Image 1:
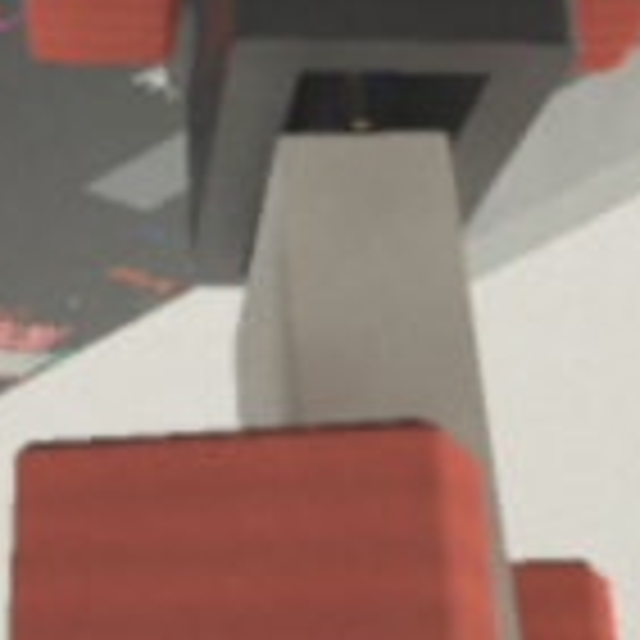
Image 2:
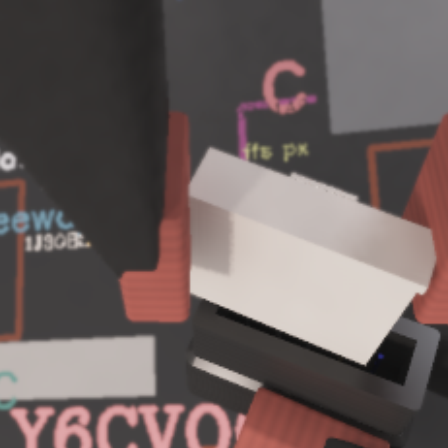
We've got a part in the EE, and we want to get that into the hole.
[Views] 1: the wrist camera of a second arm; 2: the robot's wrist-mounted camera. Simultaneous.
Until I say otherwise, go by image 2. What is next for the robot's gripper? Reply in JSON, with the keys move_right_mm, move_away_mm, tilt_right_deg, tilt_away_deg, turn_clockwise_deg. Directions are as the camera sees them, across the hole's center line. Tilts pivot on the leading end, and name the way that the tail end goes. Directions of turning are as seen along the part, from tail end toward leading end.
{"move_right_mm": 6.5, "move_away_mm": -1.4, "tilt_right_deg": -4, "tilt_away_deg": 2, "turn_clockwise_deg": 0}
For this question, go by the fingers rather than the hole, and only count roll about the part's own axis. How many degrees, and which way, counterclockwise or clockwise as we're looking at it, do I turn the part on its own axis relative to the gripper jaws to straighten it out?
23 degrees counterclockwise
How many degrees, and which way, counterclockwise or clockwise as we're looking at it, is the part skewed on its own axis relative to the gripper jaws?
23 degrees clockwise
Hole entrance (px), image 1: [346, 189]
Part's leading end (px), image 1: [324, 249]
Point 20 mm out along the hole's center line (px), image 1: [369, 575]
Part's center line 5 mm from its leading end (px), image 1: [331, 332]
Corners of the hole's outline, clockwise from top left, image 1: [299, 69], [493, 73], [380, 276], [241, 273]
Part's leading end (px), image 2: [280, 307]
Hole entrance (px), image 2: [314, 327]
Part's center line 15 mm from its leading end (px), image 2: [295, 265]
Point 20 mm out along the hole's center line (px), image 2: [332, 265]
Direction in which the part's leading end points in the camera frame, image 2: [-0.04, 0.50, 0.86]
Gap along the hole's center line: 1 mm
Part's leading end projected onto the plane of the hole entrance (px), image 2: [280, 311]
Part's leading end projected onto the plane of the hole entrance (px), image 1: [322, 226]
